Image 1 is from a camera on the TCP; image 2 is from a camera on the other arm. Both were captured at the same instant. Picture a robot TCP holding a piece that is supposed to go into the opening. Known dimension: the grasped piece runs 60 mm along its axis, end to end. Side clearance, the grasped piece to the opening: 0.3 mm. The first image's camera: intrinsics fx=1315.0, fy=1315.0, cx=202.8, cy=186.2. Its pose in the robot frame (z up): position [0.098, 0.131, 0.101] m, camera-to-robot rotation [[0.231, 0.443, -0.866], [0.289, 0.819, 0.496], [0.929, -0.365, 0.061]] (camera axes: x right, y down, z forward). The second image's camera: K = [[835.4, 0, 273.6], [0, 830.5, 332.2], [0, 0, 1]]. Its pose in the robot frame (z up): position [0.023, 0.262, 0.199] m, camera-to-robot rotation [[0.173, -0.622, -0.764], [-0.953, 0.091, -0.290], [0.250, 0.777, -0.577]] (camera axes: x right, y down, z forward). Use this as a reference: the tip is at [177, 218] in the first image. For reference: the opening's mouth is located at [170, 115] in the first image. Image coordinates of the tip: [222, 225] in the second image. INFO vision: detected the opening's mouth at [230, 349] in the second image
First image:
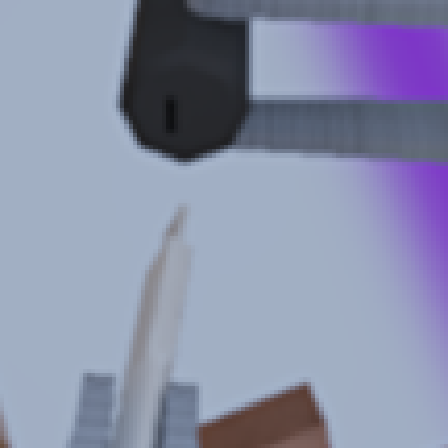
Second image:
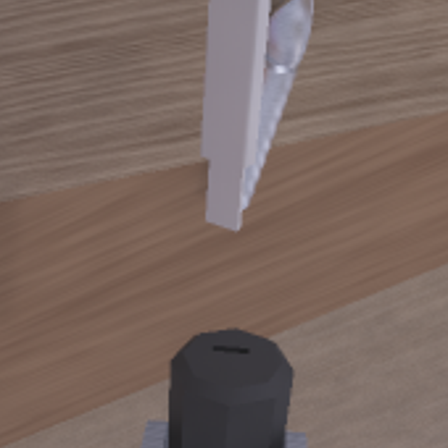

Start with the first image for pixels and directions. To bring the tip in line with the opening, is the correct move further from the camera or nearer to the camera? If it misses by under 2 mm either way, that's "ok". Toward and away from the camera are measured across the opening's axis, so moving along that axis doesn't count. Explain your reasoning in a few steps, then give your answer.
The first image: tip at [177, 218], opening at [170, 115]
The second image: tip at [222, 225], opening at [230, 349]
Let g be the gap along the axis, d the offset away from the first image's camera, and s the offset to the right in the first image
s ≈ 2.4 mm
In the first image it looks 15.0 mm out along the axis: 0.48 g + 0.88 d - 0.01 s = 15.0
In the second image it looks 19.6 mm out along the axis: 0.8 g + 0.05 d - 0.6 s = 19.6
Solving: g = 26.1 mm, d = 2.8 mm
Answer: nearer

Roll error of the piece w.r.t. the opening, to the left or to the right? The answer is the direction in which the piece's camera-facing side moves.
right

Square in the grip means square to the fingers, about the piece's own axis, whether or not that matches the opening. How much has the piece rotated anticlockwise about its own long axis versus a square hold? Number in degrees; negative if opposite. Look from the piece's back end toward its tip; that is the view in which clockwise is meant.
-22

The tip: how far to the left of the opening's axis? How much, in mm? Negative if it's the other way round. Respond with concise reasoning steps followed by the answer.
Tip at [177, 218], opening at [170, 115]
Gap along the axis ≈ 26.1 mm
Pushed straight in, it lands at [184, 131]
Its miss has a component of 14.9 px to the right
Scale that way ≈ 6.11 px/mm
Offset = 14.9 / 6.11 = 2.4 mm
Answer: -2.4
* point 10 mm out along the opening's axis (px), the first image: [167, 145]
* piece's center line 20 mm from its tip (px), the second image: [232, 101]
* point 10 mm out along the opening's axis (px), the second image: [234, 303]
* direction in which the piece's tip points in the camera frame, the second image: [-0.10, 0.84, 0.53]
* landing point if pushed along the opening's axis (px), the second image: [213, 355]

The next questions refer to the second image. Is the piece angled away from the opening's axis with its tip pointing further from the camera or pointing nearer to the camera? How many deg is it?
3 deg nearer

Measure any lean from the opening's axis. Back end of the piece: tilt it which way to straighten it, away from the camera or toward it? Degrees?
Toward the camera, 3°

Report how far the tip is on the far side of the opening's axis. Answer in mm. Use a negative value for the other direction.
-2.2

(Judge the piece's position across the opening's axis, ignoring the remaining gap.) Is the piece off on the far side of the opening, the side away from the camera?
No
